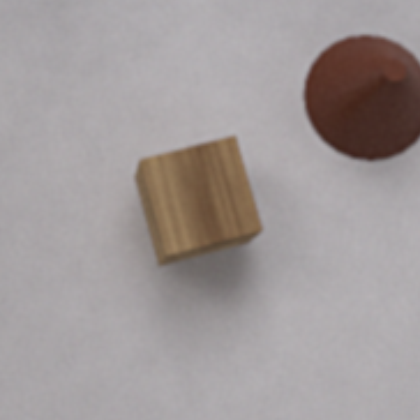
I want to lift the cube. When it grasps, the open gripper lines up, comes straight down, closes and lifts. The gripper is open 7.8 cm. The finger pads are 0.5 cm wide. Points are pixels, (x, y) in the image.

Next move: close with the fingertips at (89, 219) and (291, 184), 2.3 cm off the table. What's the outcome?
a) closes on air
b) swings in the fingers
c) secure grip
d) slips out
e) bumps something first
c
